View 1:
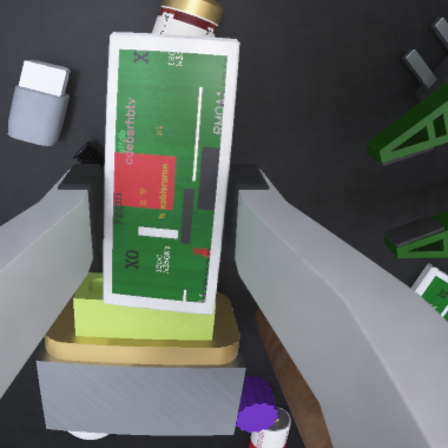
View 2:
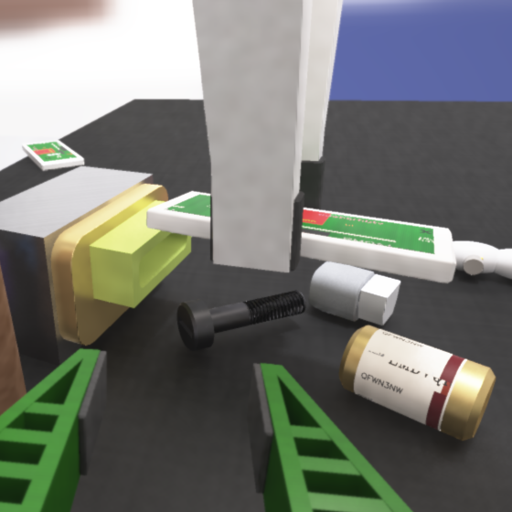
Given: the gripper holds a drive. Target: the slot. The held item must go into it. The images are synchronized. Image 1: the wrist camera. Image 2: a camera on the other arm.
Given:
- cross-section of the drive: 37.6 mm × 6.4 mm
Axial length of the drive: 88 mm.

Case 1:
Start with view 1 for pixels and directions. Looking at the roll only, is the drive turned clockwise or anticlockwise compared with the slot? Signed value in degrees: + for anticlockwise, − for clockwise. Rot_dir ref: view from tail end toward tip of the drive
-7

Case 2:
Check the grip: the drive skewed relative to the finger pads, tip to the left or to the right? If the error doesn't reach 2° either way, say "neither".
left

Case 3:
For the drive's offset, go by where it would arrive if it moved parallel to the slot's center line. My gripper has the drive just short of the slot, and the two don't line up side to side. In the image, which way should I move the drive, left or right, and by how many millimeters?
Left, 5.1 mm

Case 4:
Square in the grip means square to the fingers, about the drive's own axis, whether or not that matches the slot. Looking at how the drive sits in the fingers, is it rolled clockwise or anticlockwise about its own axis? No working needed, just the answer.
clockwise

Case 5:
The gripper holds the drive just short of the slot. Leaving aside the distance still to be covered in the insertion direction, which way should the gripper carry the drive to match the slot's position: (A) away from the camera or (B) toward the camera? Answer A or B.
A

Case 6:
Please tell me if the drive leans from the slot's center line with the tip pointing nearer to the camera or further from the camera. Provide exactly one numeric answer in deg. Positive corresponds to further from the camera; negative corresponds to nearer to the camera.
-1

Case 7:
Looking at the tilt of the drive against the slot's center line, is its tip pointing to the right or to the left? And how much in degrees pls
1° left

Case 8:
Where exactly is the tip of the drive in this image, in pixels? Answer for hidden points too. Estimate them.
(158, 306)

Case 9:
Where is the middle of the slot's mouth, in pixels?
(145, 287)

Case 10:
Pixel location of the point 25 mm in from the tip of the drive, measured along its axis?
(162, 239)

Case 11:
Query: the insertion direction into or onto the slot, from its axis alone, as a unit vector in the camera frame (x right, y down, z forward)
[-0.05, 0.95, 0.30]

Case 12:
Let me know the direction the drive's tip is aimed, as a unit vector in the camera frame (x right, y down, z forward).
[-0.06, 0.96, 0.28]

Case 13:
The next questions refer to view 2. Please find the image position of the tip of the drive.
(169, 207)

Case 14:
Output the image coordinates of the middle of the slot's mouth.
(165, 252)

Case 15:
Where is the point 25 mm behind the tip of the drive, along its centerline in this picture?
(236, 218)

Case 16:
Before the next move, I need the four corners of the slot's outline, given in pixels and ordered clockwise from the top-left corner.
(138, 260), (187, 219), (187, 245), (139, 291)

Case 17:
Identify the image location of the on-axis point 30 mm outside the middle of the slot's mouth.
(240, 266)

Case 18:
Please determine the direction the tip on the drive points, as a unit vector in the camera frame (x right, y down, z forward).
[-0.89, -0.19, 0.42]

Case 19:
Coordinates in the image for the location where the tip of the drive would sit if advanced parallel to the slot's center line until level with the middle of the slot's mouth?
(158, 206)

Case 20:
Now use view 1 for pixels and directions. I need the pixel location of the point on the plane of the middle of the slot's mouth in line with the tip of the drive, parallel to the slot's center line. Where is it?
(158, 316)
